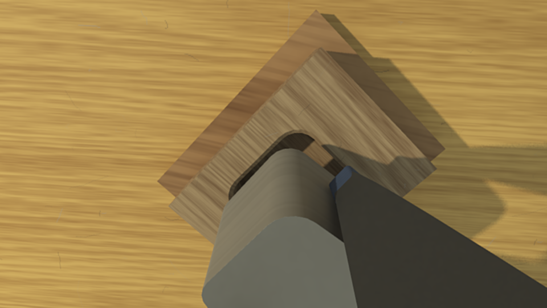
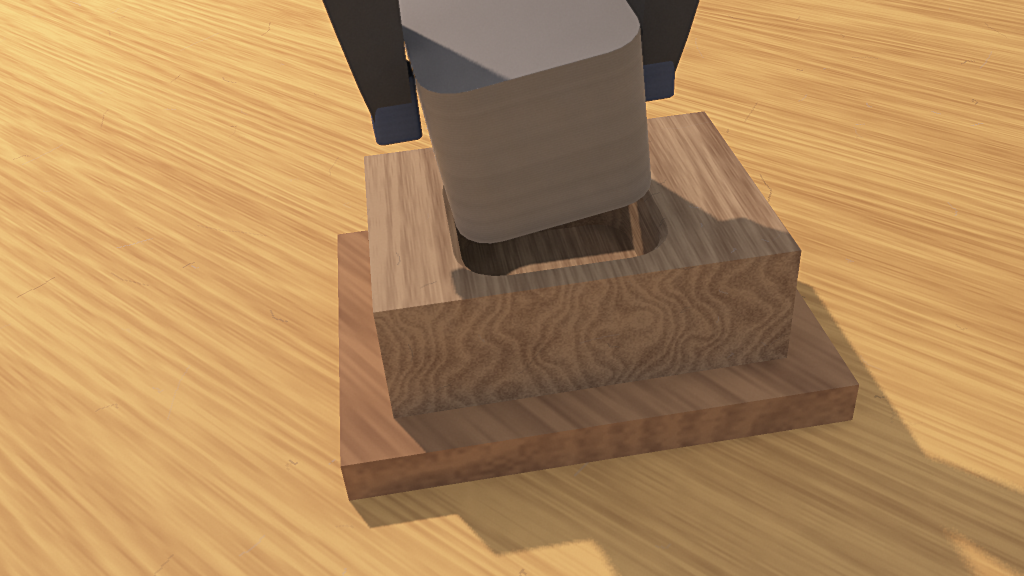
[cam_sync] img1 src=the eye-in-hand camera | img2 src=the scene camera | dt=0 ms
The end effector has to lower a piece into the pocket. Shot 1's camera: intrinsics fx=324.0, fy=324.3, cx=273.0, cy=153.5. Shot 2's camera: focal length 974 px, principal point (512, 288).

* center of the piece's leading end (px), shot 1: (292, 211)
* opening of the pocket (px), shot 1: (297, 198)
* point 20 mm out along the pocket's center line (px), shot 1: (299, 219)
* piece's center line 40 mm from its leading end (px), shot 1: (297, 293)
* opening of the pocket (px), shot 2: (550, 207)
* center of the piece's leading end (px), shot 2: (537, 163)
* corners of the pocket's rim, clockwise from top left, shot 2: (445, 173), (621, 149), (670, 247), (465, 276)
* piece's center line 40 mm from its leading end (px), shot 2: (511, 15)
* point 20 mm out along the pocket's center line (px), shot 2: (546, 134)
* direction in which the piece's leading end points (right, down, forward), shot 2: [0.16, 0.68, 0.71]
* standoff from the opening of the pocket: 12.1 mm
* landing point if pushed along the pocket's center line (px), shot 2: (540, 206)
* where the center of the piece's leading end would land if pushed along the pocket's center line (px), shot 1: (292, 199)

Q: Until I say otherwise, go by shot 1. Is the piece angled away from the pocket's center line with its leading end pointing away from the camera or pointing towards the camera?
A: towards

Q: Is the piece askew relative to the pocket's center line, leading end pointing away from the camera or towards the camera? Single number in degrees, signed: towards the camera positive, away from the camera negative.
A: 11

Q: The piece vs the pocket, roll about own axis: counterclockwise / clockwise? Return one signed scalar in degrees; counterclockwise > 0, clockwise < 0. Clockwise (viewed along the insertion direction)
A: 4

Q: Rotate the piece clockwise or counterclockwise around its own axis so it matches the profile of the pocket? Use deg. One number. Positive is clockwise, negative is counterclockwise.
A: 4

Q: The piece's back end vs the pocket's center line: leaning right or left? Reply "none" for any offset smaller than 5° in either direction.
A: none

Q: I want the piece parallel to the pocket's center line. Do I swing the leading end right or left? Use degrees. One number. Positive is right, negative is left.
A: 1

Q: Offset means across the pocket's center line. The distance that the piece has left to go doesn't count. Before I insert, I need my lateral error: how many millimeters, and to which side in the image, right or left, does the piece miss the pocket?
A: 2.5 mm, left

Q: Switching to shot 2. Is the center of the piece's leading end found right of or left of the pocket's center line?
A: left

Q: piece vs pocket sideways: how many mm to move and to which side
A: 2.3 mm, right

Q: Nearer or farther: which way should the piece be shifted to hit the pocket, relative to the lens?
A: Nearer

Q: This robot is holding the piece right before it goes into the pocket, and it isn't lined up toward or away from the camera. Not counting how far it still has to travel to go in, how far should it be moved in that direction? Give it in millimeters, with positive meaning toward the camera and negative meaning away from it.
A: +0.9 mm
